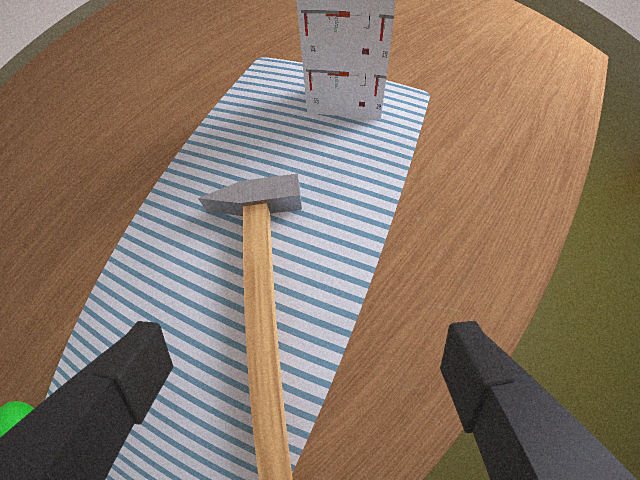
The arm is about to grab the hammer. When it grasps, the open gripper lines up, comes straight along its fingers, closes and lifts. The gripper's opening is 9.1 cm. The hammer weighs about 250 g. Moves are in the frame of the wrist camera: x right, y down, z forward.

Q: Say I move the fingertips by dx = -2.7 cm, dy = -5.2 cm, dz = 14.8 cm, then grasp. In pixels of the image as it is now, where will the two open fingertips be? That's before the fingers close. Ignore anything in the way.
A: [218, 219] and [336, 216]

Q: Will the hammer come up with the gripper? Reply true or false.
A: true
